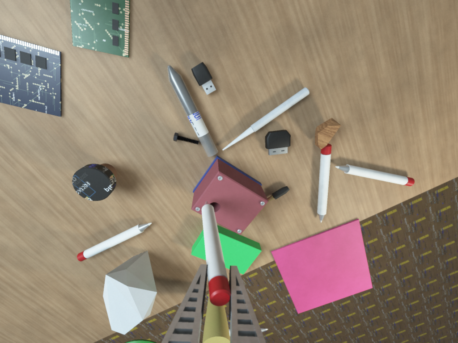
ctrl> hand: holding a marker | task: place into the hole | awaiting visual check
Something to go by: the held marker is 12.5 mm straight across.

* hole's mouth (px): (214, 207)
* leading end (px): (206, 201)
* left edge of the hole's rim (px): (208, 207)
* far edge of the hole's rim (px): (214, 212)
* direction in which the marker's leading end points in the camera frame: [-0.17, -0.32, 0.93]
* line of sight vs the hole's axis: 32°
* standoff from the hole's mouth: 0.62 cm
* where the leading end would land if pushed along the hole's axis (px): (206, 199)
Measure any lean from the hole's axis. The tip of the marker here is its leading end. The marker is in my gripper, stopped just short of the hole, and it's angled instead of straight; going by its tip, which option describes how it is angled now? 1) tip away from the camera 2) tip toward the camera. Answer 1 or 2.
1
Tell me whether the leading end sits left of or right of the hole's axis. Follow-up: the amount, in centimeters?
left, 0.85 cm
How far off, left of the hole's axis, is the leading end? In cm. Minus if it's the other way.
0.85
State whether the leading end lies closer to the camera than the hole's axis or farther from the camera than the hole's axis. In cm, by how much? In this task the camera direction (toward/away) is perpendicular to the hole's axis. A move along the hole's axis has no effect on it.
closer, 1.13 cm
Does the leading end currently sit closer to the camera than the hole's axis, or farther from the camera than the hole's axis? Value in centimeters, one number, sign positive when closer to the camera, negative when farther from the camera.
1.13
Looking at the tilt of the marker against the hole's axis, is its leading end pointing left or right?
left
